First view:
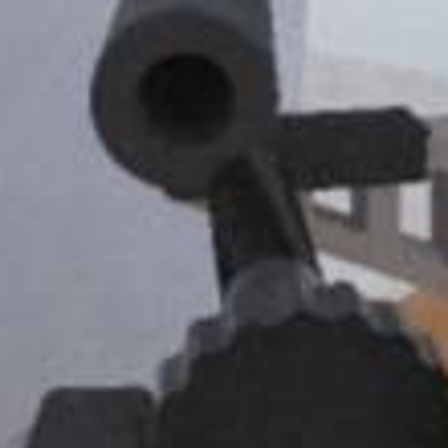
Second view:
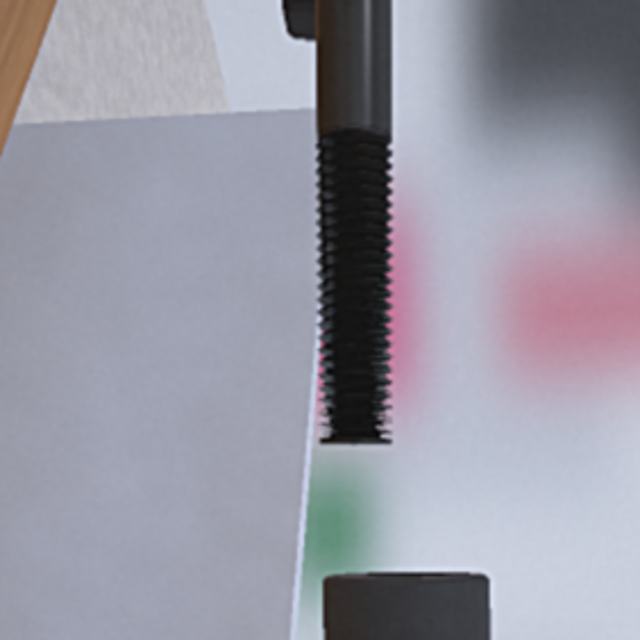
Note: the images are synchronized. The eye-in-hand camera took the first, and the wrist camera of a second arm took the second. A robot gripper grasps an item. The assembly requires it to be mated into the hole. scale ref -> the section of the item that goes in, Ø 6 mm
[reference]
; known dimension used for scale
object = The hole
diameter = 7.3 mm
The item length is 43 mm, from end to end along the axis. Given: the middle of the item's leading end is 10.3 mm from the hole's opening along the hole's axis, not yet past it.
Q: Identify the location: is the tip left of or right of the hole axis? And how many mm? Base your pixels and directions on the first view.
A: 4.6 mm right
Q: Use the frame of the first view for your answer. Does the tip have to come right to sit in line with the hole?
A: No
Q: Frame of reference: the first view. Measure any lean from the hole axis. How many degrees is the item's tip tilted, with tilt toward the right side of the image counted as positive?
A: -3°
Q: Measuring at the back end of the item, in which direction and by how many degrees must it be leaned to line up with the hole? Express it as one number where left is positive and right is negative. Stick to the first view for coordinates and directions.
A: +3°
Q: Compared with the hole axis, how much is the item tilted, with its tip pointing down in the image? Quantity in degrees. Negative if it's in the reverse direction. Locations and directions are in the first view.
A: 0
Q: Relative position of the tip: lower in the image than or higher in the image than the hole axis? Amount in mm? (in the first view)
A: 3.8 mm lower
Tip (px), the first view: (250, 191)
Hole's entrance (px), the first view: (184, 101)
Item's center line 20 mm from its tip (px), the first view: (272, 290)
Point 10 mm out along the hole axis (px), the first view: (180, 136)
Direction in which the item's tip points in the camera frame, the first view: [-0.12, -0.17, 0.98]
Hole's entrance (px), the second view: (406, 574)
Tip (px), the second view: (355, 444)
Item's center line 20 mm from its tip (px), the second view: (354, 181)
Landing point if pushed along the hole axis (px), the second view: (357, 578)
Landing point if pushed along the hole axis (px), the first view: (249, 151)
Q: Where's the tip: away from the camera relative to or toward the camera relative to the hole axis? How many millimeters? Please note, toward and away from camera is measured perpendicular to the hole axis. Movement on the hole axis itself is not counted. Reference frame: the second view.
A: 4.5 mm toward
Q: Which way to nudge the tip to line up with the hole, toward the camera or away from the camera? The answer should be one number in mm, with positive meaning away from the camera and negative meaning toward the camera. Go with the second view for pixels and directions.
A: +4.5
